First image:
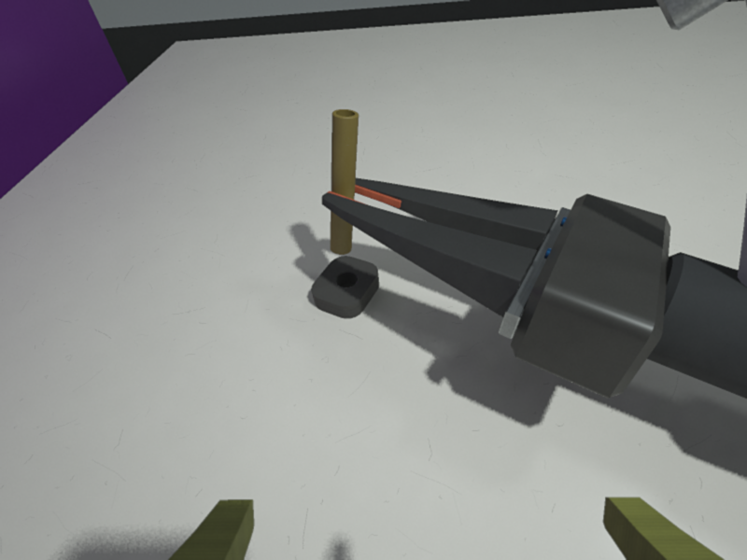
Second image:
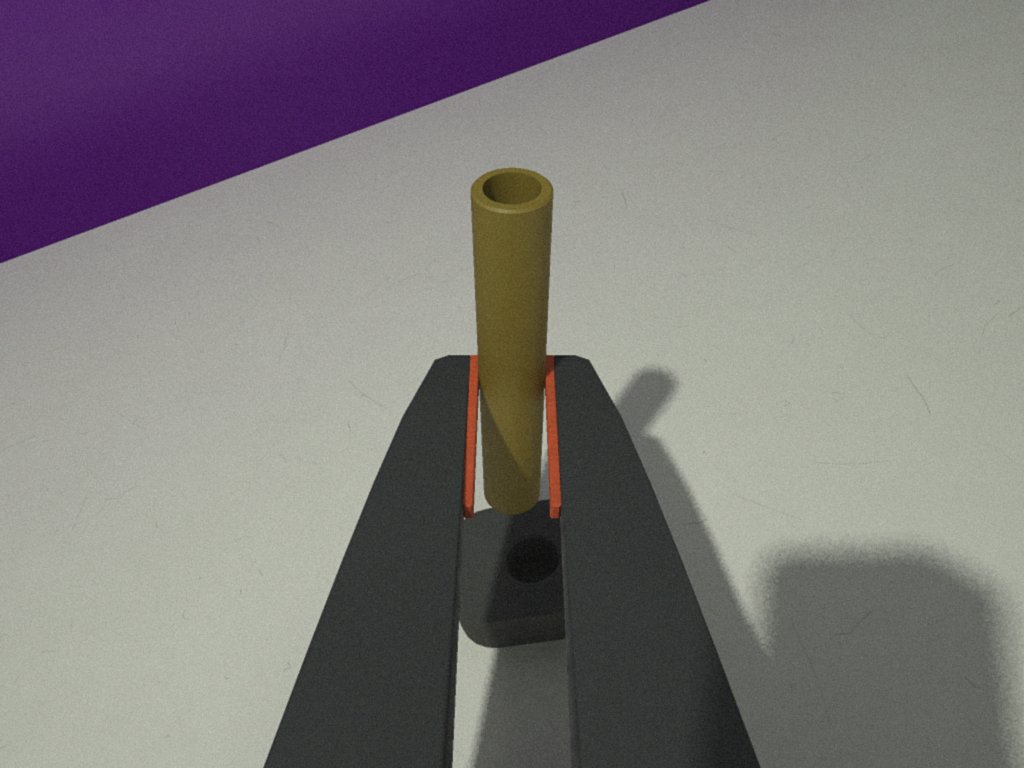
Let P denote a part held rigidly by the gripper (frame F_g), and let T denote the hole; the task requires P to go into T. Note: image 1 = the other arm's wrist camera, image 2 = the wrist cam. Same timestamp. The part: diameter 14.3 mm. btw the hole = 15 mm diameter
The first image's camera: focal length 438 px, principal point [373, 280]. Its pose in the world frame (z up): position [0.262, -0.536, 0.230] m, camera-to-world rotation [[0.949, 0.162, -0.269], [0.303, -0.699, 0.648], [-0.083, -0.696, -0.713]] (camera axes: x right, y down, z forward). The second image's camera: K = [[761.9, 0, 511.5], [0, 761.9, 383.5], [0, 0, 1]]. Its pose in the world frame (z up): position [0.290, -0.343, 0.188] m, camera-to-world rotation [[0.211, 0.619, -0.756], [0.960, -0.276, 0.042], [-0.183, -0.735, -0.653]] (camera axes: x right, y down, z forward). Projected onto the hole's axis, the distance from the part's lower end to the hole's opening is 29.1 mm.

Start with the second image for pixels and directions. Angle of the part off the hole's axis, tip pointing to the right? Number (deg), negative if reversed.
-9
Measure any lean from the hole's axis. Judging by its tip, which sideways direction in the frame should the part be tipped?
Right
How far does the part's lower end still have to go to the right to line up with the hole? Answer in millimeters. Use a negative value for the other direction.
0
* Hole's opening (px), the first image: [346, 279]
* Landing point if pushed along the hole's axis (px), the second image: [531, 558]
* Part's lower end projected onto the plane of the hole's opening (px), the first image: [346, 279]
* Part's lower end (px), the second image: [512, 490]
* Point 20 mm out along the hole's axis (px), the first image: [343, 258]
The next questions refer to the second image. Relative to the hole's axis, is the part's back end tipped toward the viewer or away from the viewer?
Toward
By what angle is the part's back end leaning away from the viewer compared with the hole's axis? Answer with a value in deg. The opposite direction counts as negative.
-7
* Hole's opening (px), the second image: [531, 558]
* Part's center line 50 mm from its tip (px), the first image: [343, 177]
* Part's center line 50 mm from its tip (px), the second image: [512, 346]
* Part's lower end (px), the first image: [340, 248]
